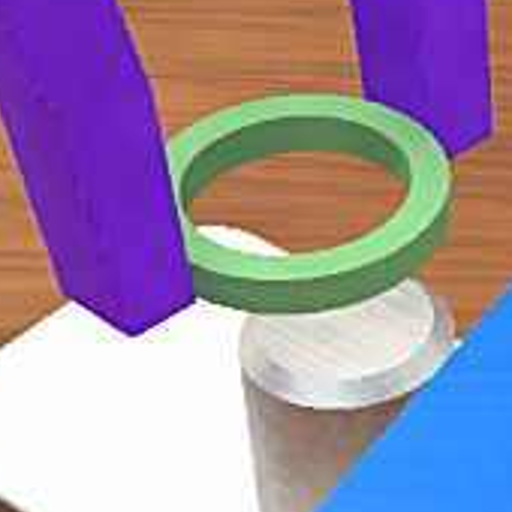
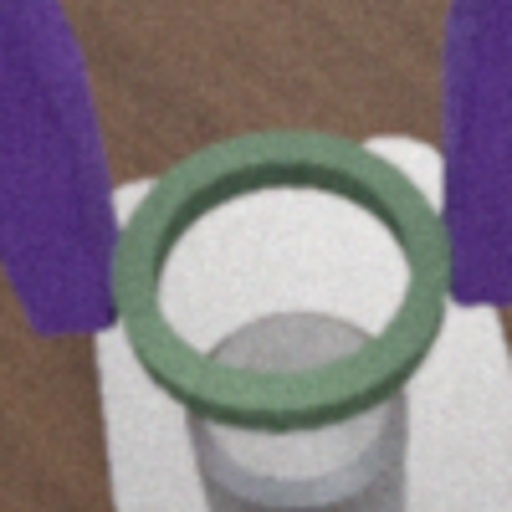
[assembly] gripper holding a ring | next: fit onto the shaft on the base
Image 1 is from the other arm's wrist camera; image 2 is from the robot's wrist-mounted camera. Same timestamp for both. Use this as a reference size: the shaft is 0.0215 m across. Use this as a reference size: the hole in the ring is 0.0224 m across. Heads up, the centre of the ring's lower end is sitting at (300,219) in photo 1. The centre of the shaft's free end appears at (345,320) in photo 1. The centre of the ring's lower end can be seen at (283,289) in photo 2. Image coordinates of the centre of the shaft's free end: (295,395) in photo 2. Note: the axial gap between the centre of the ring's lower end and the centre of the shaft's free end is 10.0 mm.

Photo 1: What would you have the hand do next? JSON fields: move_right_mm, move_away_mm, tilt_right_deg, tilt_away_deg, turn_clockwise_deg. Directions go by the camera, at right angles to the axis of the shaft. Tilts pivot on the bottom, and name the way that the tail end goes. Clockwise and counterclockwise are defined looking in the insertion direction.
{"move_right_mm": 3.4, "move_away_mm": -4.2, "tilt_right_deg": 0, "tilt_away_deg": 0, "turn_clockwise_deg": 0}
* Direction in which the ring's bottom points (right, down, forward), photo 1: [-0.04, 0.80, 0.60]
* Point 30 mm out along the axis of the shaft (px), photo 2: (273,202)
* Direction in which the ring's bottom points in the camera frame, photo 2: [0.08, 0.62, 0.78]
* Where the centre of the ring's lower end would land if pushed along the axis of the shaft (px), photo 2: (290,346)
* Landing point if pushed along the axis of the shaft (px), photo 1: (308,297)

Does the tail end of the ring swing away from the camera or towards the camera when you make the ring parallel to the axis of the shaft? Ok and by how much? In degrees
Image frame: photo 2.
0 deg
